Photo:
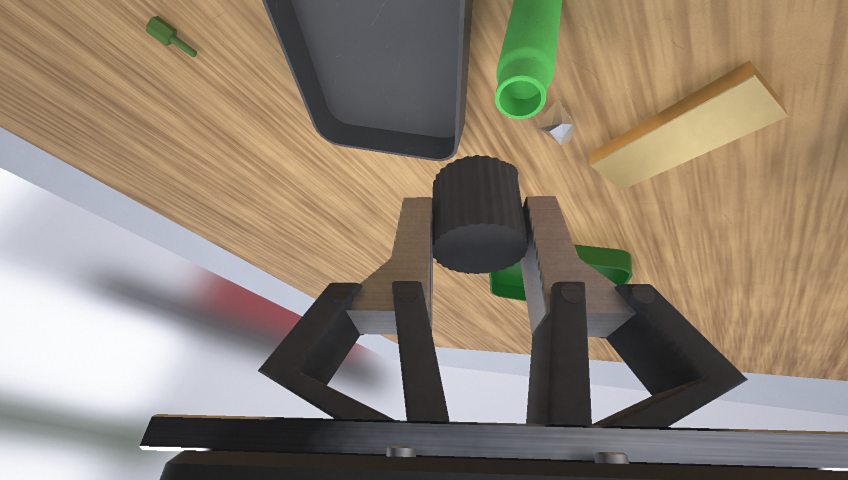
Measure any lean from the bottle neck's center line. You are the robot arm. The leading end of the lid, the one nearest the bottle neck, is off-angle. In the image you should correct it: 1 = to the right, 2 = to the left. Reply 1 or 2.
1
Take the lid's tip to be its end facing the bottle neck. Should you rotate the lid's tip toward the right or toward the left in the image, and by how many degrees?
Toward the right, 13°
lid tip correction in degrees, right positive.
13
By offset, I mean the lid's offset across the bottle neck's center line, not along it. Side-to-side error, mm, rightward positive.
-9.3 mm
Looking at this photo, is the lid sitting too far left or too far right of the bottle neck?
It's sitting too far left.
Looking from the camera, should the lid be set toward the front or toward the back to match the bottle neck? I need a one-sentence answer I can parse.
It should be set toward the back.
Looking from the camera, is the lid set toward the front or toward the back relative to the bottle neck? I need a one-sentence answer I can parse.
It is set toward the front.
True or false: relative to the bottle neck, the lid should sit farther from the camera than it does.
True
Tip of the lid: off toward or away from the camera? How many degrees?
Away, 3°
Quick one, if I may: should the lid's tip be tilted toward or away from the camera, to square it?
Toward
